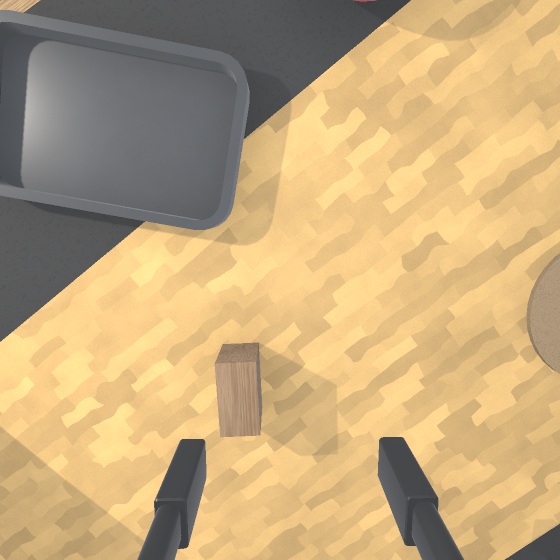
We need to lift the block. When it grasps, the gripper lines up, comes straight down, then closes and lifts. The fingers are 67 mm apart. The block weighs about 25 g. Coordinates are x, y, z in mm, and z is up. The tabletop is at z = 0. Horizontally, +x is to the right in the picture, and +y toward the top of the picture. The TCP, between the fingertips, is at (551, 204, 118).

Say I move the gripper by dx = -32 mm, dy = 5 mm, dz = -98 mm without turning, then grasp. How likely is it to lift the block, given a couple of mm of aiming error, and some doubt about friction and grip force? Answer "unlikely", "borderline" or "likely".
likely
